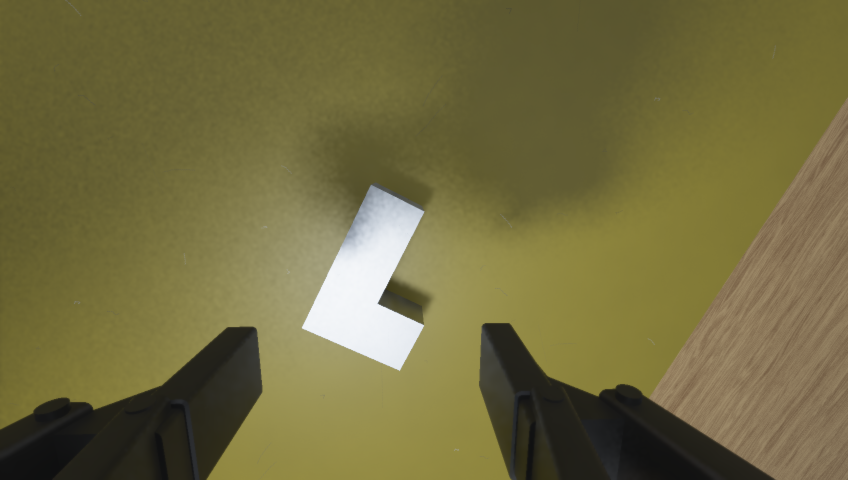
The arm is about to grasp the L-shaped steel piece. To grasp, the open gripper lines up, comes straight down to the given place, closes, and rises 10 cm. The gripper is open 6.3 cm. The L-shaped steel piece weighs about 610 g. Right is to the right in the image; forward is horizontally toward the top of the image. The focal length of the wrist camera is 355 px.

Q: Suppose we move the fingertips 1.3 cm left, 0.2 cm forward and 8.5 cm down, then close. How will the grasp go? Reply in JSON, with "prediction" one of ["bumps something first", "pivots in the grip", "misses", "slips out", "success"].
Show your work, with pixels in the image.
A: Open fingertips: (301, 270) and (423, 269)
Their height above the table: 1.6 cm
Way in: clear.
The fingers overlap it by 1.0 cm from their tips.
Width at the pads: 4.0 cm
Once gripped, the pads press on it head-on.
Weight: about 610 g
Center of mass: (371, 280), 0.8 cm horizontally from the middle of where it's gripped
The pads can hold that.
Answer: {"prediction": "success"}

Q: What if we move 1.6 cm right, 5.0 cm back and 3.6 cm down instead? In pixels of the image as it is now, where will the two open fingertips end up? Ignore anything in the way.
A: (347, 424) and (497, 420)

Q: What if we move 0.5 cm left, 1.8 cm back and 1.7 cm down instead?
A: (270, 382) and (454, 377)
